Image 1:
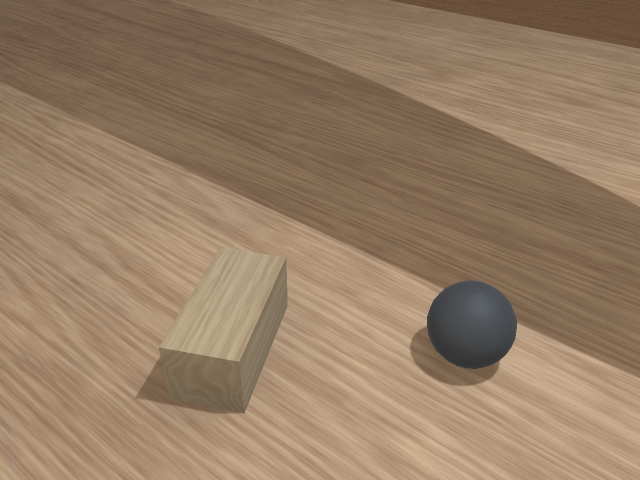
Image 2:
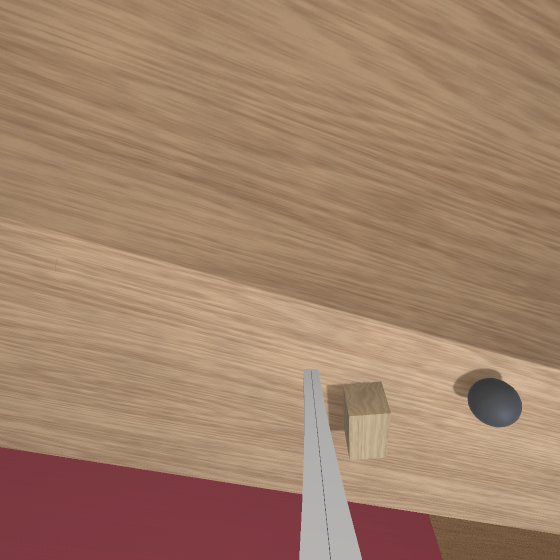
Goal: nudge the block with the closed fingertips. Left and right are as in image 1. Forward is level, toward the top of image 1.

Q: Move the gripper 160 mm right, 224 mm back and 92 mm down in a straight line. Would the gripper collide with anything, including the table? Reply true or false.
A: false
